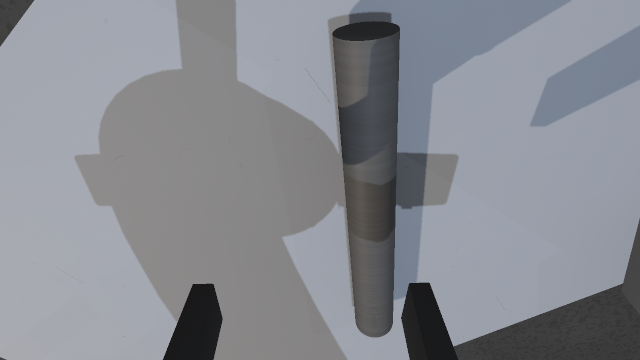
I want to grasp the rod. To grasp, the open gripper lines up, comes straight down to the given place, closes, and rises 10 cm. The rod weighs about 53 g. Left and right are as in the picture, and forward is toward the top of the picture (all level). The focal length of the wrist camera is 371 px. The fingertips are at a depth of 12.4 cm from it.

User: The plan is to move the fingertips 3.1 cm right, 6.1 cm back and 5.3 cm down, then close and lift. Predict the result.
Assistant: It's held firmly, and lifts cleanly.
